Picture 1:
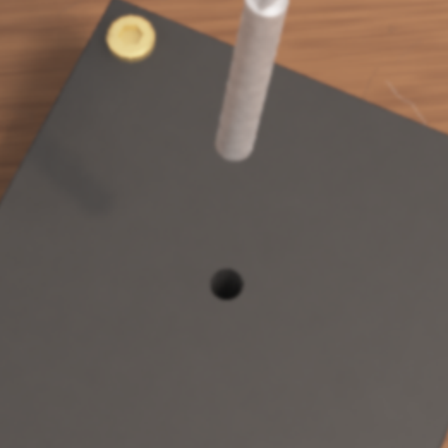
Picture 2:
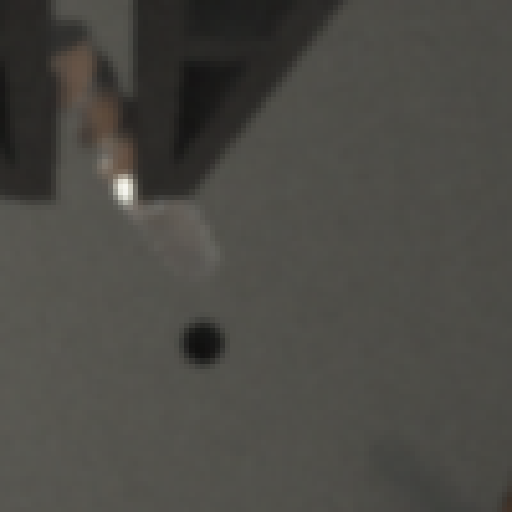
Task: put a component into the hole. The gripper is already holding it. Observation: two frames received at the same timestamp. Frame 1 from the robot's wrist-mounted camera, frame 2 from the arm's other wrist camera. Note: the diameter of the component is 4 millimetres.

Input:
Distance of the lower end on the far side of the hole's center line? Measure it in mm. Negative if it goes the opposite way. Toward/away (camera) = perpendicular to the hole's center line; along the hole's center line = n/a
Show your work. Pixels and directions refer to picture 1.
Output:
Picture 1: lower end at (233, 146), hole at (226, 284)
Picture 2: lower end at (192, 257), hole at (202, 343)
Let g be the gap along the axis, d the offset away from picture 1's camera, and s the offset to the right in picture 1
s ≈ 0.6 mm
In picture 1 it looks 14.8 mm out along the axis: 0.31 g + 0.95 d = 14.8
In picture 2 it looks 6.7 mm out along the axis: 0.21 g - 0.98 d + 0.02 s = 6.7
Solving: g = 41.4 mm, d = 2.1 mm
Final answer: 2.1
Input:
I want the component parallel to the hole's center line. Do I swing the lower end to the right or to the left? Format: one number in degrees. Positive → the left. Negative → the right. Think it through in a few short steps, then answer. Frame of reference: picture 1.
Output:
Lower end at (233, 146)
20 mm back along its center line: (255, 50)
If it were straight, that would be at (235, 65)
The difference has a component of 20.1 px to the right
At about 10.37 px/mm, that's 20.1 / 10.37 = 1.9 mm
Its top leans asin(1.9 / 20) = 5° that way, so its lower end points to the left
Final answer: -5
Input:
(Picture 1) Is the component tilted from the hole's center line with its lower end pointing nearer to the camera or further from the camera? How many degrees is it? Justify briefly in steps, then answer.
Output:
Lower end at (233, 146)
20 mm back along its center line: (255, 50)
If it were straight, that would be at (235, 65)
The difference has a component of 15.8 px further from the camera
At about 9.33 px/mm, that's 15.8 / 9.33 = 1.7 mm
Its top leans asin(1.7 / 20) = 5° that way, so its lower end points nearer to the camera
Final answer: 5° nearer
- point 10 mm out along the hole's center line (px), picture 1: (227, 259)
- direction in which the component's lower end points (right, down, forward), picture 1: [-0.14, 0.47, 0.87]
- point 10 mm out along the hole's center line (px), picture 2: (202, 319)
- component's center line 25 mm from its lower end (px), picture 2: (153, 196)
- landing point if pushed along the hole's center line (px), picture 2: (197, 364)
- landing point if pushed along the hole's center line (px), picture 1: (231, 269)
